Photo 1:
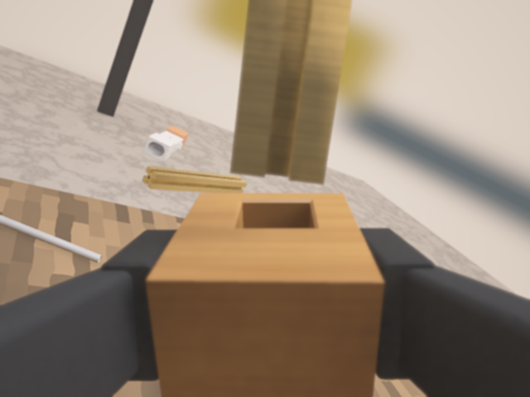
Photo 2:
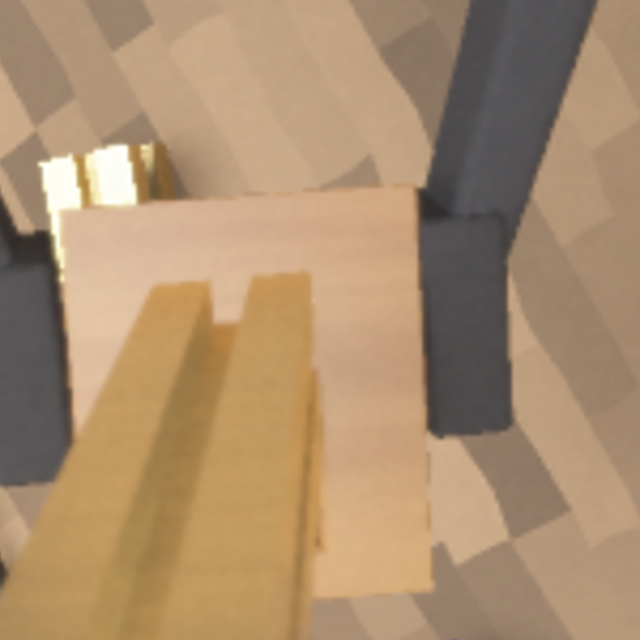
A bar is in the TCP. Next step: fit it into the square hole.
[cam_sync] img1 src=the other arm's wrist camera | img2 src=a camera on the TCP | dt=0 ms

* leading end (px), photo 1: [275, 173]
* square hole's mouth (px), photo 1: [275, 212]
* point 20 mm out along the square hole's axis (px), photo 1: [274, 120]
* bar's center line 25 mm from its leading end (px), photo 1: [295, 24]
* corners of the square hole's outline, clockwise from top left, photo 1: [242, 200], [310, 200], [315, 227], [234, 227]
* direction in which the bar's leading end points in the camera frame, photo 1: [-0.12, 0.98, 0.18]
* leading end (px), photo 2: [238, 355]
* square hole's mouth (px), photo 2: [241, 474]
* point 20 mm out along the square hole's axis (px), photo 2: [256, 500]
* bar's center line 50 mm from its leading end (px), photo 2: [200, 508]
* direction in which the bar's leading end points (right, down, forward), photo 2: [0.11, -0.34, 0.94]
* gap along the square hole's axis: 12.6 mm
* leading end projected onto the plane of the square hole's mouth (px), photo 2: [229, 348]
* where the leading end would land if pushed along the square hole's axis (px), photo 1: [276, 237]
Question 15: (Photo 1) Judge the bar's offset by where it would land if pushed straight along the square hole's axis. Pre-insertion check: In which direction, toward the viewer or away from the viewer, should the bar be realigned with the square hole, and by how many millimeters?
Away from the viewer, 13.1 mm
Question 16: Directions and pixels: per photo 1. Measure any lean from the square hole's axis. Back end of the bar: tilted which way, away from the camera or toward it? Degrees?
Away from the camera, 9°
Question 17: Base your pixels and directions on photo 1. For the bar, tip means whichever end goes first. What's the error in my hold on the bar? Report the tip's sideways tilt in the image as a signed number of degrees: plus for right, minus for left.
-8°
